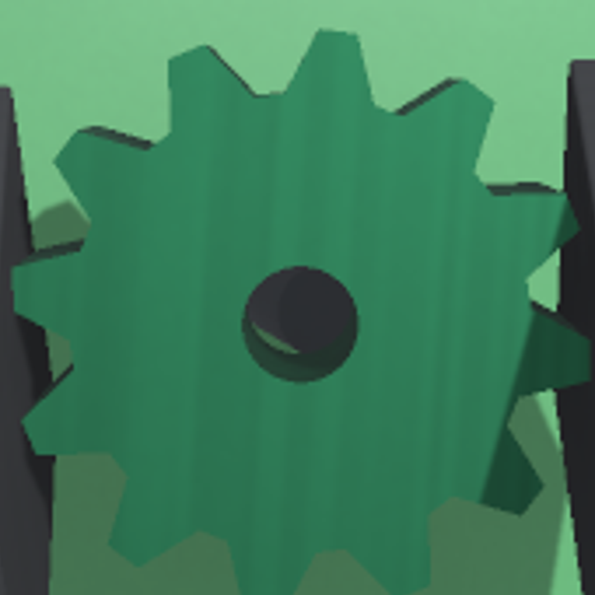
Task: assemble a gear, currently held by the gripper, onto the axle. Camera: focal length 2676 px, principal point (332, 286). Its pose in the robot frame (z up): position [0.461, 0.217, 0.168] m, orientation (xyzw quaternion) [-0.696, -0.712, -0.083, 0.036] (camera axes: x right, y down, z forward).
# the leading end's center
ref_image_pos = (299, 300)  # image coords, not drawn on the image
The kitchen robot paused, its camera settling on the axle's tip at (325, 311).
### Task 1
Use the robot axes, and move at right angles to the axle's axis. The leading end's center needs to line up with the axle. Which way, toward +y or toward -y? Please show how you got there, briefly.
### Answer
Move to the right ≈ 1.8 mm, along [-0.03, 1.00, 0.00]
Move toward the bottom of the picture ≈ 0.8 mm, along [1.00, 0.03, 0.00]
y: 1.8 × 1.0 + 0.8 × 0.03 = 1.8 mm
Final answer: +y

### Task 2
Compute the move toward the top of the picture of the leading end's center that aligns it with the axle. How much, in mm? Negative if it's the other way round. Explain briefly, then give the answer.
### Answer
Leading end at (299, 300), axle at (325, 311)
Gap along the axis ≈ 2.3 mm
Pushed straight on, it lands at (292, 297)
Its miss has a component of 14.4 px toward the top of the picture
Scale that way ≈ 18.72 px/mm
Offset = 14.4 / 18.72 = 0.8 mm
Final answer: -0.8

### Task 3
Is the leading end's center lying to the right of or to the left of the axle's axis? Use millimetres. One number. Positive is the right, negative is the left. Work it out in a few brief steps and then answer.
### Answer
Leading end at (299, 300), axle at (325, 311)
Gap along the axis ≈ 2.3 mm
Pushed straight on, it lands at (292, 297)
Its miss has a component of 32.6 px to the left
Scale that way ≈ 18.53 px/mm
Offset = 32.6 / 18.53 = 1.8 mm
Final answer: -1.8

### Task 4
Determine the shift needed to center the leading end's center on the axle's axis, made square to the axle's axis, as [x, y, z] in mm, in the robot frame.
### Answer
[0.7, 1.8, 0.0]

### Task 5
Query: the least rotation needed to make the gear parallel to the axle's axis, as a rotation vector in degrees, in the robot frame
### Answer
[-9, -1, 0]

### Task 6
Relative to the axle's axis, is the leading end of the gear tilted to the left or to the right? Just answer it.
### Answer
right

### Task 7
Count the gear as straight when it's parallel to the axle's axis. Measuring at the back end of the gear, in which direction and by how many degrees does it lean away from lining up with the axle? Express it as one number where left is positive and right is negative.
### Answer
+9°

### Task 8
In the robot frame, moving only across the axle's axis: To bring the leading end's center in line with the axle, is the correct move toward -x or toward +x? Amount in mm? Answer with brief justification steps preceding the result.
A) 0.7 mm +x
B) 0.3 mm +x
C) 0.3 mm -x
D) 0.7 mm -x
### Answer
Move to the right ≈ 1.8 mm, along [-0.03, 1.00, 0.00]
Move toward the bottom of the picture ≈ 0.8 mm, along [1.00, 0.03, 0.00]
x: 1.8 × -0.03 + 0.8 × 1.0 = 0.7 mm
Final answer: A
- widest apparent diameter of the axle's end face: 96 px
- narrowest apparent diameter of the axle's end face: 94 px
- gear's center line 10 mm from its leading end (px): (300, 318)
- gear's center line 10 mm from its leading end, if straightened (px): (331, 316)
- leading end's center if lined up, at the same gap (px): (332, 315)
